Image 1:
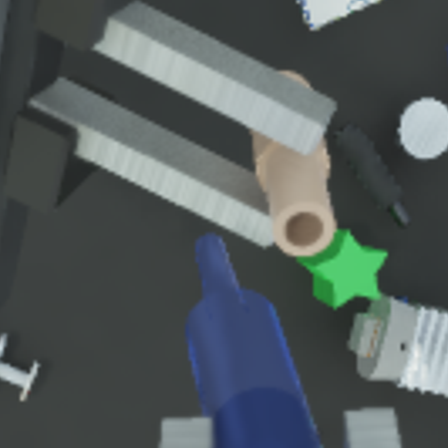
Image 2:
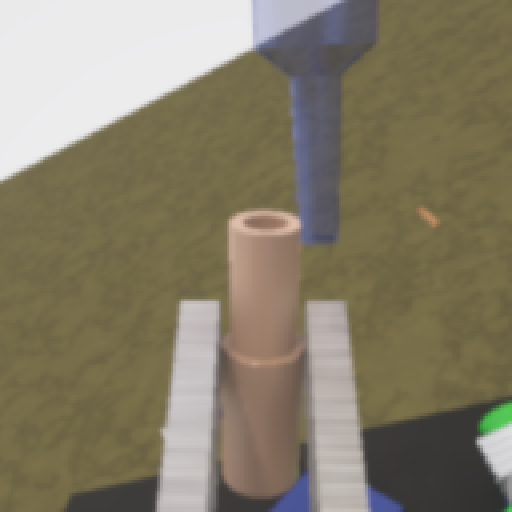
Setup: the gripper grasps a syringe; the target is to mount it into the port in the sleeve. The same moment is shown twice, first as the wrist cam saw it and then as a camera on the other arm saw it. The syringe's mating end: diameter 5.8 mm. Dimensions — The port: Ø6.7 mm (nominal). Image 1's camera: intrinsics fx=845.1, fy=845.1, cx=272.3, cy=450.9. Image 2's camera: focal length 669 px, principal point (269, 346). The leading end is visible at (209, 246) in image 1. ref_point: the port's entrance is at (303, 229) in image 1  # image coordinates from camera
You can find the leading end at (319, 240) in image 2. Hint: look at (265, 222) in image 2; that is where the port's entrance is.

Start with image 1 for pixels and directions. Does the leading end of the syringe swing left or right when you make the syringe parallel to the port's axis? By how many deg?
7° right
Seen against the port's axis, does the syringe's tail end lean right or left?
right
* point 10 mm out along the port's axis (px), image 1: (310, 264)
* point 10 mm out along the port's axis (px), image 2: (267, 152)
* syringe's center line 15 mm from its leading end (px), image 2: (316, 112)
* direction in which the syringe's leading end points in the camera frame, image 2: [0.05, 0.92, 0.40]
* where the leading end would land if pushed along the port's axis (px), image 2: (317, 261)
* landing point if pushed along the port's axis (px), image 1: (208, 237)
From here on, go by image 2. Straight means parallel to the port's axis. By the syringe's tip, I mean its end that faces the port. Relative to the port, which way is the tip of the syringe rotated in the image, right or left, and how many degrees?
Right, 4 degrees
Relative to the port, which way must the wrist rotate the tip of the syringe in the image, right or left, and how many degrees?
Left, 4 degrees
